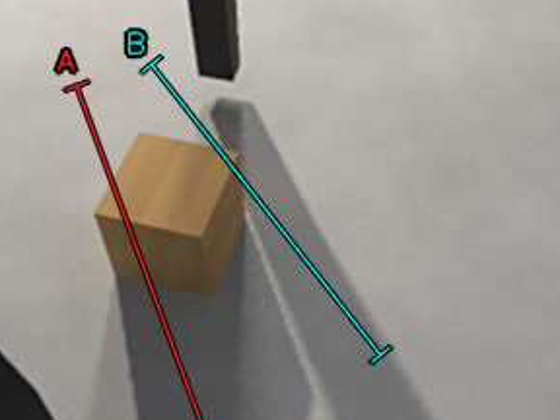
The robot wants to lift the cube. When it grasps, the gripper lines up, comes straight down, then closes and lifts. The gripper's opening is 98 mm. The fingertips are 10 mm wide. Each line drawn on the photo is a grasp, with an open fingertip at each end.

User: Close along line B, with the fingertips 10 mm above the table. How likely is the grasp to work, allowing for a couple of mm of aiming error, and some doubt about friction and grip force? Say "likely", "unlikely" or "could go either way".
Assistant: unlikely
